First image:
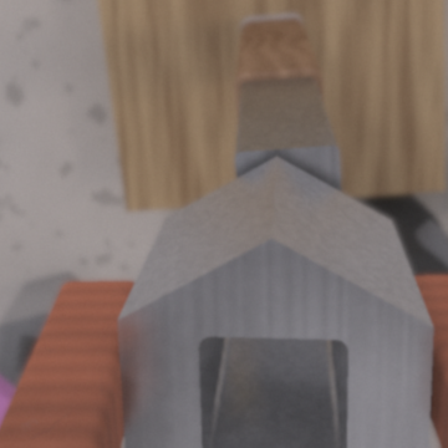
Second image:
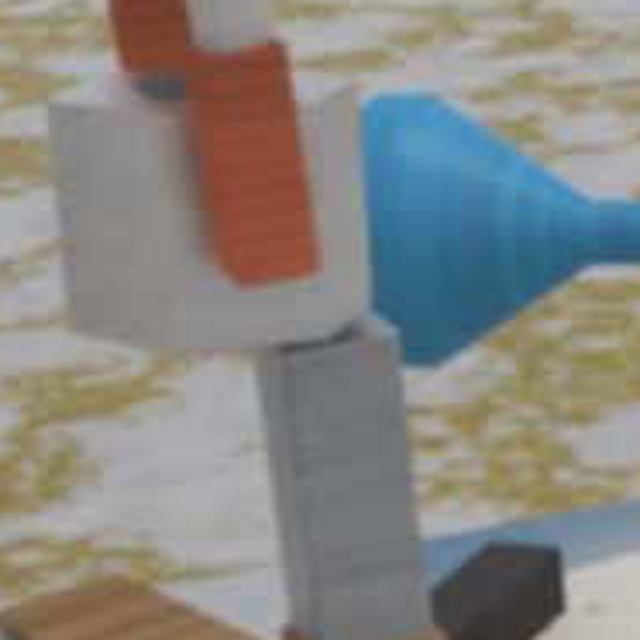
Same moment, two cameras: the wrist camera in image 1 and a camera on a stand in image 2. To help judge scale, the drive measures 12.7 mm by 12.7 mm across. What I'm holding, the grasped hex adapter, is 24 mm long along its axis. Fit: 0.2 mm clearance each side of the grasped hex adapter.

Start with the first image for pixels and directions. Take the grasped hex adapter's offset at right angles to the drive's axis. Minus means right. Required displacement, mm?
-2.3 mm

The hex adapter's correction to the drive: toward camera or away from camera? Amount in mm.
Toward camera, 9.8 mm.

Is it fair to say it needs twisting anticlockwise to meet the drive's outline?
Yes

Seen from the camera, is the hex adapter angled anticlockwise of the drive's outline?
No

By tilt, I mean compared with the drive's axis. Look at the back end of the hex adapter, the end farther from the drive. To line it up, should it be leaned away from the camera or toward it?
Away

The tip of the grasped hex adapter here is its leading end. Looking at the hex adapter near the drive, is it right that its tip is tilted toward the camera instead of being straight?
No

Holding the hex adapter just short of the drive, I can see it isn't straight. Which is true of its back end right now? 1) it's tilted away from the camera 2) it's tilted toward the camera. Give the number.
2

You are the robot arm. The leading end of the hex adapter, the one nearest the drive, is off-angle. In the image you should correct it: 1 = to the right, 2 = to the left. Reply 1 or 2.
2

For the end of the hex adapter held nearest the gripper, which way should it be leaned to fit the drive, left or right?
right

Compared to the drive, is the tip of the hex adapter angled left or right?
Right.
